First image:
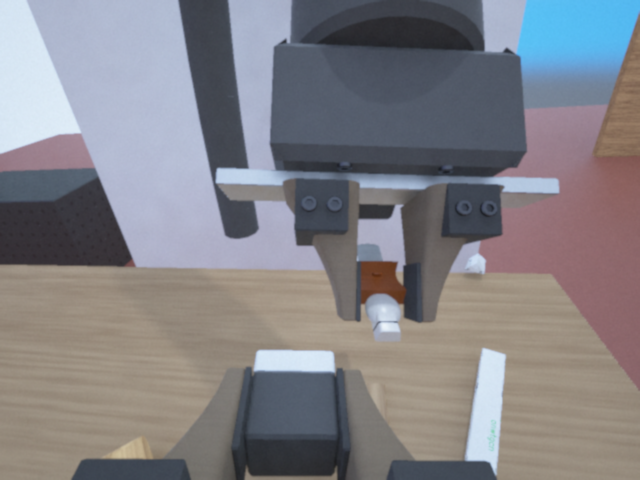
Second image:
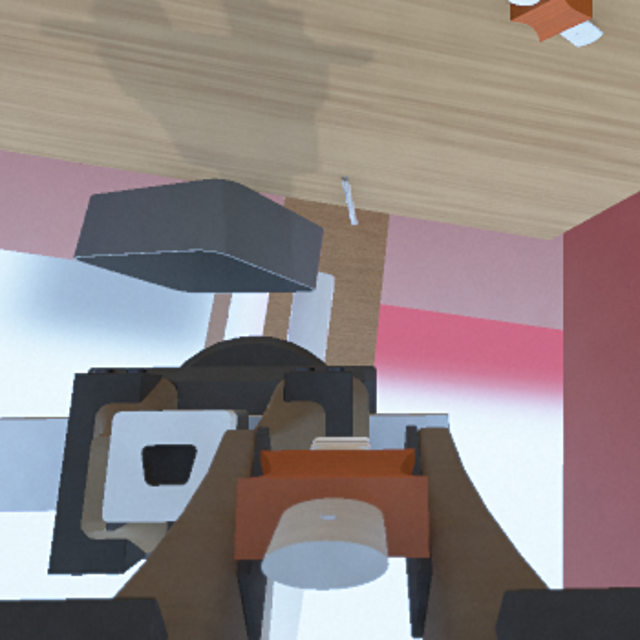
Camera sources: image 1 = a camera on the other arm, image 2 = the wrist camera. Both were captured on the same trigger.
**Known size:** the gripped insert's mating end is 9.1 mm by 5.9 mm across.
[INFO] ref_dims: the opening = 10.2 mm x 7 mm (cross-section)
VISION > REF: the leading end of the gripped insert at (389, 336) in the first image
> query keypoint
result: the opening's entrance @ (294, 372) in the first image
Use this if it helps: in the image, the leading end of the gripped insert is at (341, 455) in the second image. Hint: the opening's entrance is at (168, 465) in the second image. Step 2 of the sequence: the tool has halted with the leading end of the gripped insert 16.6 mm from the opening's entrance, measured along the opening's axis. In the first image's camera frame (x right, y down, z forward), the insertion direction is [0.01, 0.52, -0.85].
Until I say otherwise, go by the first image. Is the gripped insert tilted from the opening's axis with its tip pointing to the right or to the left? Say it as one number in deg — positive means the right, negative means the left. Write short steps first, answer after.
Tip at (389, 336)
30 mm back along its center line: (374, 275)
If it were straight, that would be at (374, 281)
The difference has a component of 0.2 px to the left
At about 2.42 px/mm, that's 0.2 / 2.42 = 0.1 mm
Its rear end leans asin(0.1 / 30) = 0° that way
Answer: 0
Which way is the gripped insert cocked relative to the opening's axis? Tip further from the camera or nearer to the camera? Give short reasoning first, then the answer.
Tip at (389, 336)
30 mm back along its center line: (374, 275)
If it were straight, that would be at (374, 281)
The difference has a component of 5.9 px nearer to the camera
At about 1.87 px/mm, that's 5.9 / 1.87 = 3.2 mm
Its rear end leans asin(3.2 / 30) = 6° that way, so its tip points further from the camera
Answer: further
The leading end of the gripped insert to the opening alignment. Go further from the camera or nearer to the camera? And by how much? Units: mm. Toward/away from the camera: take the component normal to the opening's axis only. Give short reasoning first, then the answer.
The first image: tip at (389, 336), opening at (294, 372)
The second image: tip at (341, 455), opening at (168, 465)
Let g be the gap along the axis, d the offset away from the first image's camera, and s the offset to the right in the first image
s ≈ 31.2 mm
In the first image it looks 12.1 mm out along the axis: 0.8 g - 0.59 d + 0.11 s = 12.1
In the second image it looks 7.6 mm across the axis (down is positive): -0.89 d + 0.46 s = 7.6
Solving: g = 16.4 mm, d = 7.6 mm
Answer: nearer, 7.6 mm
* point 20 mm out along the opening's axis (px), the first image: (296, 322)
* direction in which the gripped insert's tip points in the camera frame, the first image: [0.03, 0.61, -0.79]
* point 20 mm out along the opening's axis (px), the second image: (133, 477)
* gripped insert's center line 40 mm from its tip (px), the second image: (330, 533)
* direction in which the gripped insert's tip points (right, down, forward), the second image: [-0.02, 0.22, 0.98]
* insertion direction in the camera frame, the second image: [-0.04, 0.32, 0.95]
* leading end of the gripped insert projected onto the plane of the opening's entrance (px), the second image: (342, 448)
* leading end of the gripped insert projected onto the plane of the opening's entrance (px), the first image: (400, 378)
